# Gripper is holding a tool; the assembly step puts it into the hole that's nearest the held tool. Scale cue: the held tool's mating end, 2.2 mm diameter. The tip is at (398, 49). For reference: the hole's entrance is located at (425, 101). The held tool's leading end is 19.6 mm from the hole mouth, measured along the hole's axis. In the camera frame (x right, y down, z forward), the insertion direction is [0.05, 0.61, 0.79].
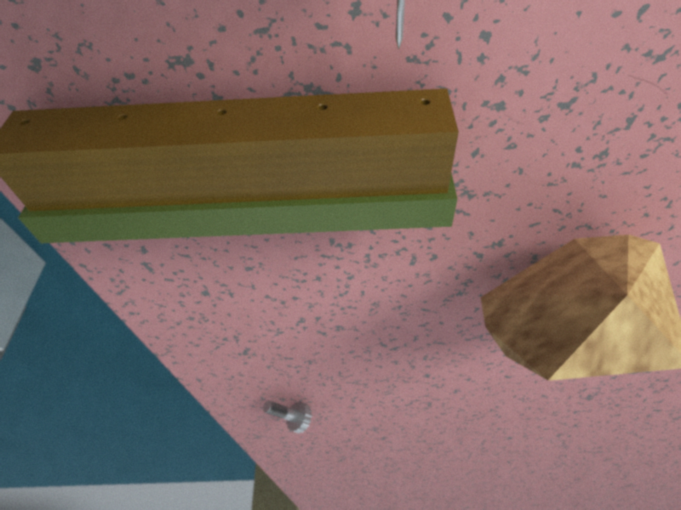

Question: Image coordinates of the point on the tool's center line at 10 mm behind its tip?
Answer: (400, 12)
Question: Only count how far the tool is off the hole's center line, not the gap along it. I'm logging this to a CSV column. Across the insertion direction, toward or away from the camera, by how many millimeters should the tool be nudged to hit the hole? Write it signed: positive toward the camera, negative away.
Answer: -5
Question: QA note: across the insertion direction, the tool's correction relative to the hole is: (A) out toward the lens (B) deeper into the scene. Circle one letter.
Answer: B
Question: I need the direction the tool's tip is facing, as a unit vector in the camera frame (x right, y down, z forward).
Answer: [0.05, 0.61, 0.79]
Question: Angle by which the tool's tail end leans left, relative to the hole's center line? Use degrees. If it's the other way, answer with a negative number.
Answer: 0
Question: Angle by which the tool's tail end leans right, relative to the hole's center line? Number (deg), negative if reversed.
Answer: 0
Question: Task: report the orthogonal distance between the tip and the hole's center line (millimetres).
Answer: 10
